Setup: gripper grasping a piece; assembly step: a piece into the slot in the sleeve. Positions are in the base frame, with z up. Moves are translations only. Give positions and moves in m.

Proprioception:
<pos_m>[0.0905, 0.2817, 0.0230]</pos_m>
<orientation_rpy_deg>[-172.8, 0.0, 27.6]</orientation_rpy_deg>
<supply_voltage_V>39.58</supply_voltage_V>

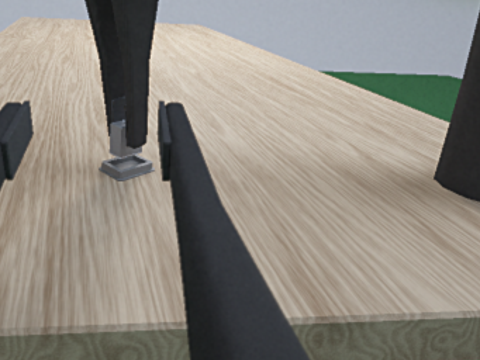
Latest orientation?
[-172.8, 0.0, 27.6]
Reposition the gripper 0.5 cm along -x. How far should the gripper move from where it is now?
[-0.0050, 0.0000, 0.0000]
